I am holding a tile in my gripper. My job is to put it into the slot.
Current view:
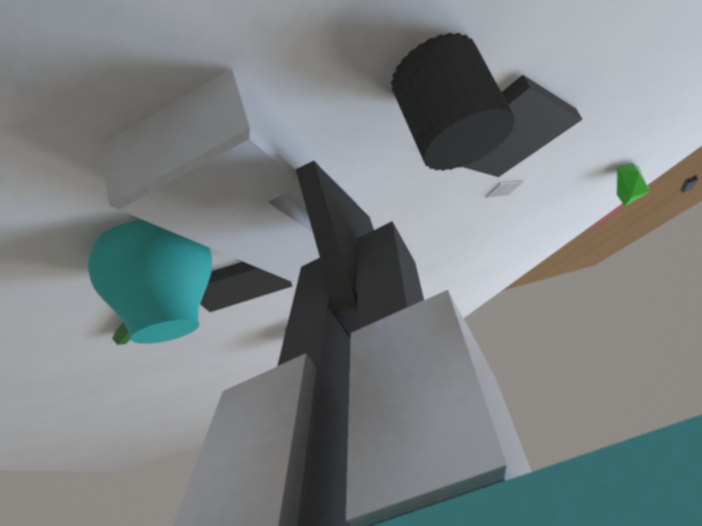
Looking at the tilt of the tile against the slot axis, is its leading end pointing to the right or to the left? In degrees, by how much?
3° right
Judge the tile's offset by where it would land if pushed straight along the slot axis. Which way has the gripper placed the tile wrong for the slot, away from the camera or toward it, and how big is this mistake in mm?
Toward the camera, 17.2 mm.
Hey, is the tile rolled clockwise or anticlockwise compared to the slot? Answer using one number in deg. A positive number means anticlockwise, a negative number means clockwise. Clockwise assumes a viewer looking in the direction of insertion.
1
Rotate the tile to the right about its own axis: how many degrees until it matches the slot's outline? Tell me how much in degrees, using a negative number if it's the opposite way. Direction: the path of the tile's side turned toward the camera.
1
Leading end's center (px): [337, 195]
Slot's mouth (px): [310, 221]
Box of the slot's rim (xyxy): [267, 192, 343, 243]
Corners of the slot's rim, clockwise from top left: [267, 202], [286, 192], [343, 237], [328, 243]
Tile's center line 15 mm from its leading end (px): [348, 231]
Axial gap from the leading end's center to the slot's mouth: 1.8 mm
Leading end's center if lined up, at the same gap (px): [311, 225]
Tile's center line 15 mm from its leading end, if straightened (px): [350, 231]
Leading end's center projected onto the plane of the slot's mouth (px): [336, 191]
